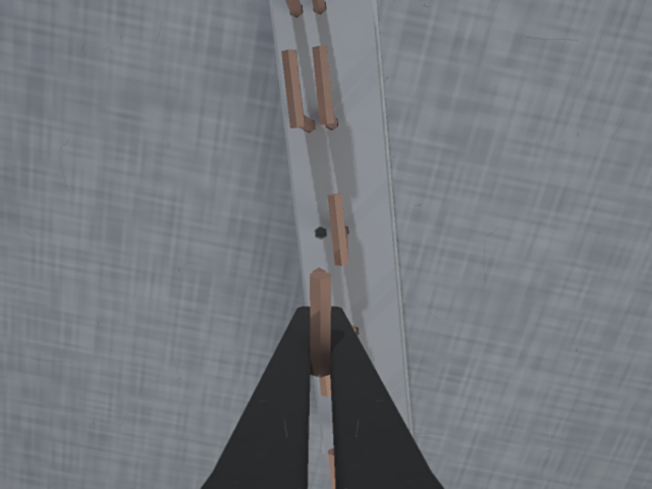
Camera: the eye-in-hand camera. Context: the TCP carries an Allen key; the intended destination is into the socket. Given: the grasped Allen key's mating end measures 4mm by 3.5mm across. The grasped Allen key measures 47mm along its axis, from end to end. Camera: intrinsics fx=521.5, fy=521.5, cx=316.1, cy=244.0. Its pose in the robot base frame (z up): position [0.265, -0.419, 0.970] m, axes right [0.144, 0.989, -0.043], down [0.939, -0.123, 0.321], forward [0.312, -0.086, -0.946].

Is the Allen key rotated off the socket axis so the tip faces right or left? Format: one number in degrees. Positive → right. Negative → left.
-3

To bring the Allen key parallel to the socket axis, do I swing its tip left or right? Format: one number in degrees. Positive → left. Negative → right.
-3

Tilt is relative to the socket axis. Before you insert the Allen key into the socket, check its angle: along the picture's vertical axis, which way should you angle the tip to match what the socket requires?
Down

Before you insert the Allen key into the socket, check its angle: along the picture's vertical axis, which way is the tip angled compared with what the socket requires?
Up

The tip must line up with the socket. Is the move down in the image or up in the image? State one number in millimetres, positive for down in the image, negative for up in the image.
-4

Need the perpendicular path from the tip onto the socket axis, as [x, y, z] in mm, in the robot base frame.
[-4.2, -1.1, -0.6]

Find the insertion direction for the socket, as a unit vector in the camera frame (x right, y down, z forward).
[0.06, -0.18, 0.98]

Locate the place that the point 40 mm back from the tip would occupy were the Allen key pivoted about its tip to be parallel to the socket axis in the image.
(307, 327)

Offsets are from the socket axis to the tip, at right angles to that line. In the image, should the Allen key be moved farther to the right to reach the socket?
No

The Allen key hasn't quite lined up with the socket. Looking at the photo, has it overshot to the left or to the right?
It has overshot to the right.

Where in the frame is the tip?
(319, 274)

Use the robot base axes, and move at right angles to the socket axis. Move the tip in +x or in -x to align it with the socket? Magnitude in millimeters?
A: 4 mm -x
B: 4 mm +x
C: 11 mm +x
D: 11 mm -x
A

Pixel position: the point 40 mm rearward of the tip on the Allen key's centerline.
(320, 347)

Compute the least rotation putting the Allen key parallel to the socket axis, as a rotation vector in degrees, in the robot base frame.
[3, -6, 0]

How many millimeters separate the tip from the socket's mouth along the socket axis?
Can't tell exactly from nearly end-on: roughly 30 to 48 mm. A side view would settle it.

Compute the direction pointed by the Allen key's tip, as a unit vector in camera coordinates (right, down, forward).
[0.00, -0.28, 0.96]

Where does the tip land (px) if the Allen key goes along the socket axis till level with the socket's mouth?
(325, 245)

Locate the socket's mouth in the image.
(320, 233)

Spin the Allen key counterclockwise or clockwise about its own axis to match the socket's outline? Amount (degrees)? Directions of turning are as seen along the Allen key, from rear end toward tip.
Counterclockwise, 6 degrees
